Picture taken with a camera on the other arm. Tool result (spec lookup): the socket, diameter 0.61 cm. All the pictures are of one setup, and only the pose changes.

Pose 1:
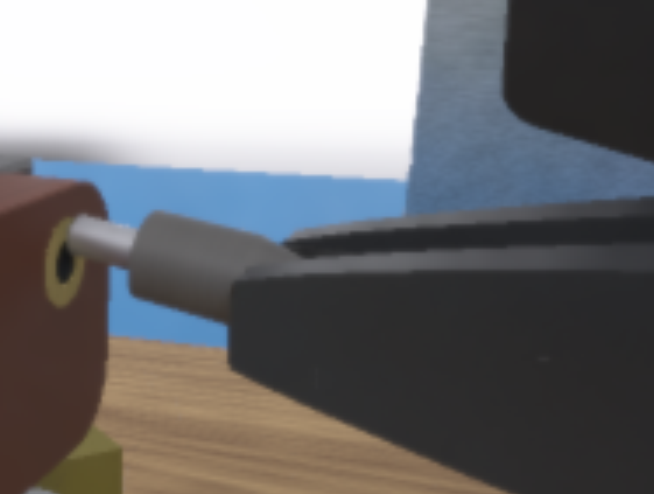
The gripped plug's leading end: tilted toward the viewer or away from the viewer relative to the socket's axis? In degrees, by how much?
1.7° away
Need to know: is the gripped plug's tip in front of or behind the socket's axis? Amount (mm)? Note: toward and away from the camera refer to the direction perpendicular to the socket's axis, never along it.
0.3 mm behind
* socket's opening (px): x=65, y=261

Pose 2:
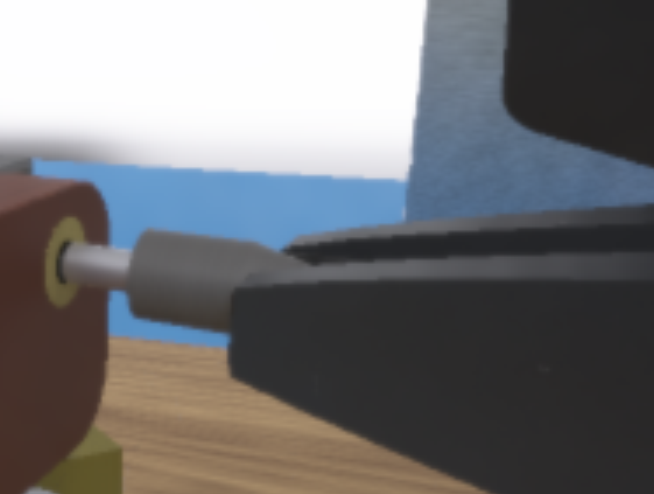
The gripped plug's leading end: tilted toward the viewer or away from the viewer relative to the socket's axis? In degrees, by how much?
0.0°
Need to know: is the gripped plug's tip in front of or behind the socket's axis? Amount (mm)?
0.0 mm
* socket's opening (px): x=65, y=261

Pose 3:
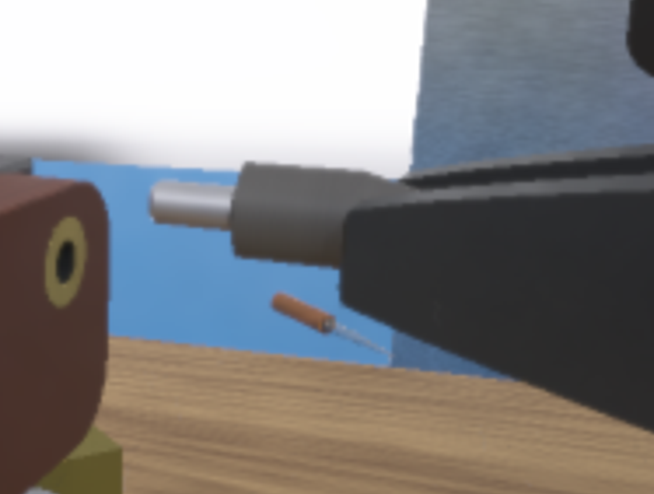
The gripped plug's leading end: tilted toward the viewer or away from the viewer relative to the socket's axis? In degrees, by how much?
5.8° toward
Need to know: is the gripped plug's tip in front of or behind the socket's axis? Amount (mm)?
1.9 mm in front
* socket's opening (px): x=65, y=261

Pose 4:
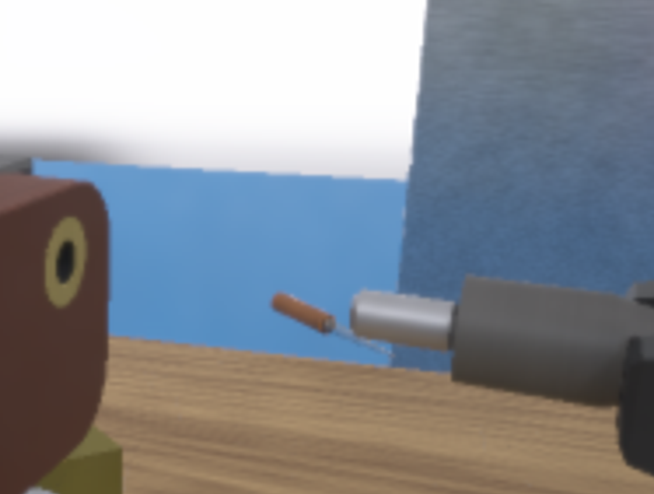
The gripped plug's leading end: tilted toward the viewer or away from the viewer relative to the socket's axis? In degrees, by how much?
0.0°
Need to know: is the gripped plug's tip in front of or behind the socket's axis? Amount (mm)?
0.9 mm in front
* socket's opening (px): x=65, y=261

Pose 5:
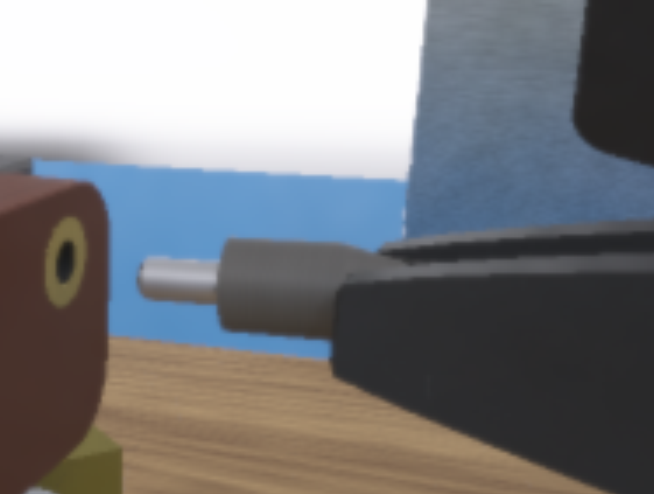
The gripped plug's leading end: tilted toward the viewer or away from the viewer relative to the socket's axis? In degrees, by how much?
3.5° toward
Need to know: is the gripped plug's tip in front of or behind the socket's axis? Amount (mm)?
1.0 mm behind
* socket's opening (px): x=65, y=261

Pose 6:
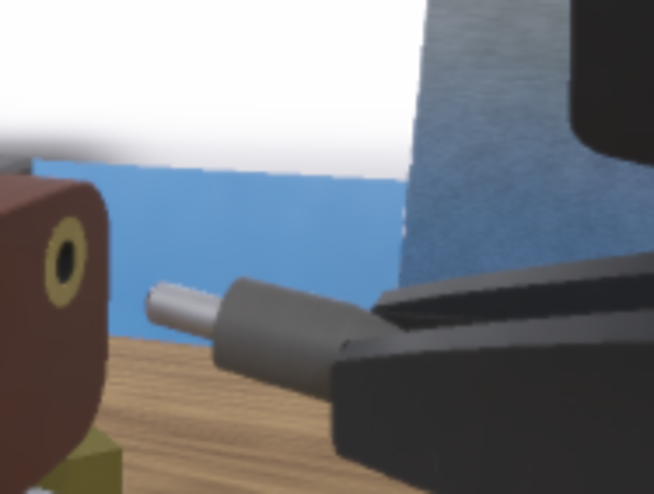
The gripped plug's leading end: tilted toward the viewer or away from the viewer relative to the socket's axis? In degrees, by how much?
5.1° away
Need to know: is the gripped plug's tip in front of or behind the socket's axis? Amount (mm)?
1.6 mm behind
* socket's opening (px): x=65, y=261

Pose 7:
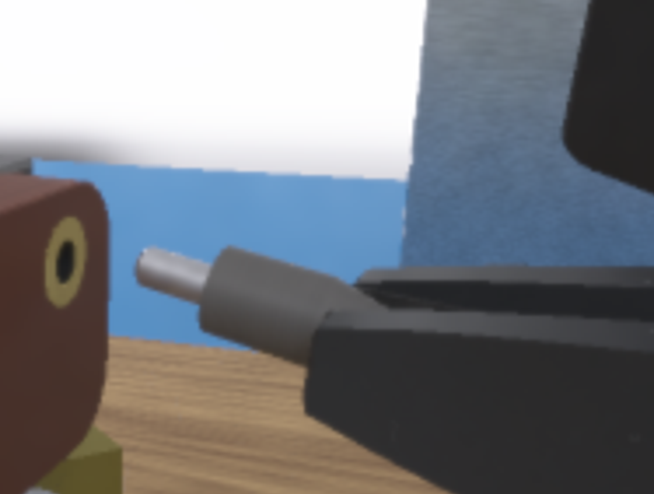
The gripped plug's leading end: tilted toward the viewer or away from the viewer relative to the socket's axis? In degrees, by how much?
1.6° away
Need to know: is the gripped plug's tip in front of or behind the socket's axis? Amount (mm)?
5.9 mm behind
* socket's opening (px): x=65, y=261

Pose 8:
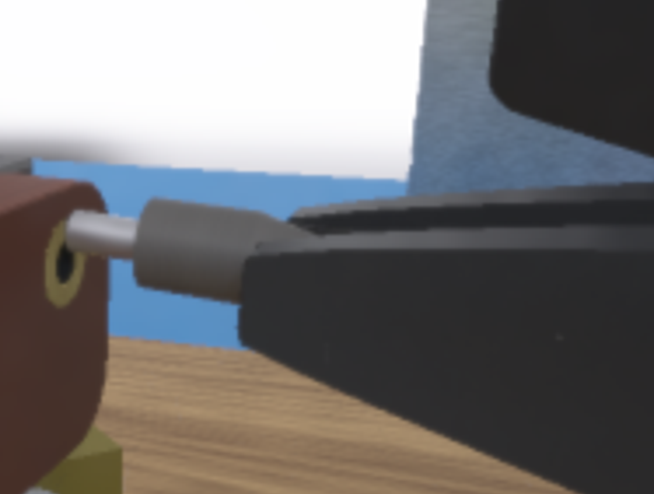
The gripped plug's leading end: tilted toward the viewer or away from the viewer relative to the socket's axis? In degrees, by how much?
3.1° toward
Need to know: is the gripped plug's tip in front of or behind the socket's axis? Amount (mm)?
1.0 mm in front
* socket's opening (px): x=65, y=261
